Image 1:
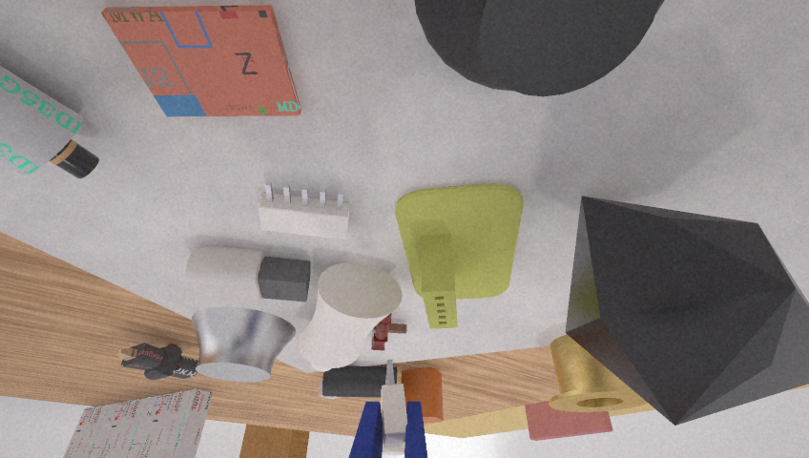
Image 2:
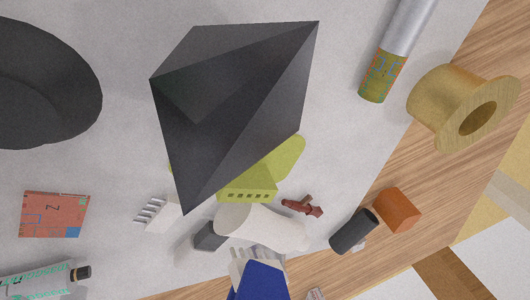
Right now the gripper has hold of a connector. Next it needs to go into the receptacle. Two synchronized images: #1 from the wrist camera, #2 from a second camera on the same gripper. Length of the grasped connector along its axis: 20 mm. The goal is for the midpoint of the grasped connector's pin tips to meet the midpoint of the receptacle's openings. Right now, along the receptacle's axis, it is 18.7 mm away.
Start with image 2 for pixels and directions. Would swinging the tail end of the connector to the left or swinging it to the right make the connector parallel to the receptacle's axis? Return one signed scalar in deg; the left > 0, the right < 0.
4
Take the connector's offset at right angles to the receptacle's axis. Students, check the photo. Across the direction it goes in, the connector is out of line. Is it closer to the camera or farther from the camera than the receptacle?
Farther
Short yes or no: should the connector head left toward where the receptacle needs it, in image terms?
No
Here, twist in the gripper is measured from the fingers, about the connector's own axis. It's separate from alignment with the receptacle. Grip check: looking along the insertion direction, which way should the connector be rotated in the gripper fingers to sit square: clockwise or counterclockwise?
Counterclockwise
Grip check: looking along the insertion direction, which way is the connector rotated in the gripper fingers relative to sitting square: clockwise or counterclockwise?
Clockwise
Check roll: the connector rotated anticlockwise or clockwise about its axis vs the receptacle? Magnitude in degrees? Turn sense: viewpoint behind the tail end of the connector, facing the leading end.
clockwise, 11°
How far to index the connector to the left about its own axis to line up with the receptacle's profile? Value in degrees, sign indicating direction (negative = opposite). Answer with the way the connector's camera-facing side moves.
11
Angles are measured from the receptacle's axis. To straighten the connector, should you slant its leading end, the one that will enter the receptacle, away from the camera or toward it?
toward
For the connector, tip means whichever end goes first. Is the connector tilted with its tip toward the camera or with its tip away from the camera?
It's tilted 6° with its tip away from the camera.
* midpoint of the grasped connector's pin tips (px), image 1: (388, 371)
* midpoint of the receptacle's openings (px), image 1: (441, 311)
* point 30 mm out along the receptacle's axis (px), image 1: (445, 408)
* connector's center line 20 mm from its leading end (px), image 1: (394, 442)
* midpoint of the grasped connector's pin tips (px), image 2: (248, 249)
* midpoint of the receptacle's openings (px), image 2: (249, 196)
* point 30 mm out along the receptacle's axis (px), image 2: (270, 250)
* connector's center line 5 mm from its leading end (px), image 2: (252, 257)
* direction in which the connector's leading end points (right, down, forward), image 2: [-0.37, -0.54, 0.76]
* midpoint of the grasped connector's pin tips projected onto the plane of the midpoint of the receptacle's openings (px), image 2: (238, 217)
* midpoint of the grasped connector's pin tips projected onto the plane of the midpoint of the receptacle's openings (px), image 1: (390, 315)
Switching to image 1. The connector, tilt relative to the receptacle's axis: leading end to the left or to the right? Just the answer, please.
left
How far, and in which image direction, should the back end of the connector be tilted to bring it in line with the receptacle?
7° to the left
